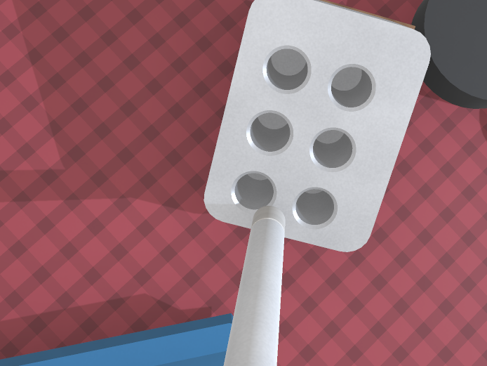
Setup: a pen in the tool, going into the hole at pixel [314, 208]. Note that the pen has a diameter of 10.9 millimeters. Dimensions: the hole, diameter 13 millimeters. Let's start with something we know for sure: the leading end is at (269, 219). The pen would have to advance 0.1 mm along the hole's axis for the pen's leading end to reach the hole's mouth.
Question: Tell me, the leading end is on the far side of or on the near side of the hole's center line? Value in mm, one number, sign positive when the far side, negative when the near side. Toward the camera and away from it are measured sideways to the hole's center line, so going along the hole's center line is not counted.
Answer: 4.5
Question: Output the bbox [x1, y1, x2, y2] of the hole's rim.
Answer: [295, 190, 334, 226]
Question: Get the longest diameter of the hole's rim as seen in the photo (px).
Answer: 39
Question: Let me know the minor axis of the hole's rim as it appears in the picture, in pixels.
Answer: 36
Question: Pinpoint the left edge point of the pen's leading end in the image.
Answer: (256, 219)
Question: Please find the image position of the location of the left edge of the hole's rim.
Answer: (295, 207)
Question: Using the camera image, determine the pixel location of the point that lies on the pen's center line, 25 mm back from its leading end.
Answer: (264, 253)
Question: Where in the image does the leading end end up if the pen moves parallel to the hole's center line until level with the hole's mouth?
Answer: (269, 219)
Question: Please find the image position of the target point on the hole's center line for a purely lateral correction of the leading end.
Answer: (315, 208)
